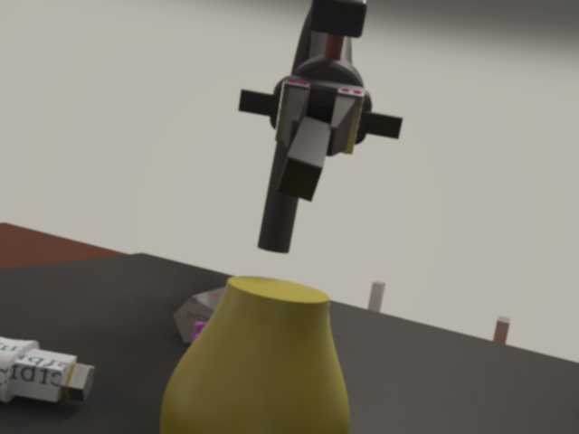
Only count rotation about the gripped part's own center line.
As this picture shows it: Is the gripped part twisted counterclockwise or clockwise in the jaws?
Clockwise
